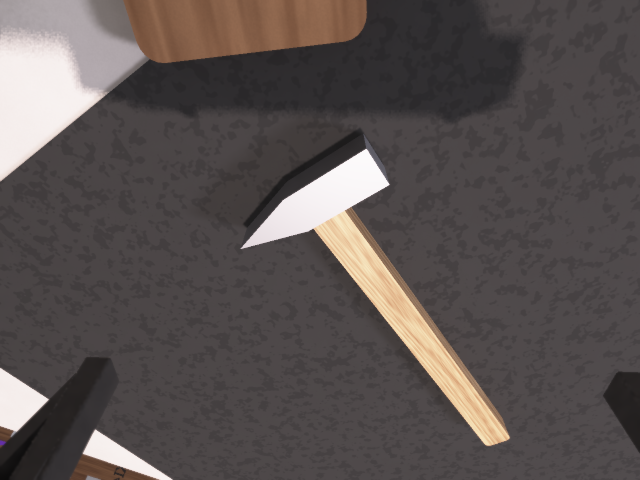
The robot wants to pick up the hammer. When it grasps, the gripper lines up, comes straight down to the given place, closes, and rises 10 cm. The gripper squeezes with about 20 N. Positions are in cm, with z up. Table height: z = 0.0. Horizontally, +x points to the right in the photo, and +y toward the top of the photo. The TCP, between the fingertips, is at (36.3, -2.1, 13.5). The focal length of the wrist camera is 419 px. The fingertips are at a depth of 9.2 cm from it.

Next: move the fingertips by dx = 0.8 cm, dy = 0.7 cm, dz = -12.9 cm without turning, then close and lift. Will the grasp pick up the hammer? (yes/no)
no

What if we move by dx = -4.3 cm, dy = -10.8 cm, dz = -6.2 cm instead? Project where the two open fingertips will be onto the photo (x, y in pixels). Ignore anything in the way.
(141, 415) and (363, 421)

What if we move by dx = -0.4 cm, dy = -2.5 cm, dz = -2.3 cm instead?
(157, 361) and (519, 371)

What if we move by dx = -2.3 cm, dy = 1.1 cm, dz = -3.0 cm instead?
(67, 249) and (470, 260)

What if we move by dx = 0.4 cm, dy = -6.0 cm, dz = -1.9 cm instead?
(200, 442) and (521, 452)

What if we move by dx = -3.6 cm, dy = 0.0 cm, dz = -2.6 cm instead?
(25, 292) and (421, 302)

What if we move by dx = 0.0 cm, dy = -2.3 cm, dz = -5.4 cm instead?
(197, 291) and (499, 299)

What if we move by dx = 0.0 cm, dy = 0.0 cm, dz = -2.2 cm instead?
(152, 301) and (560, 313)
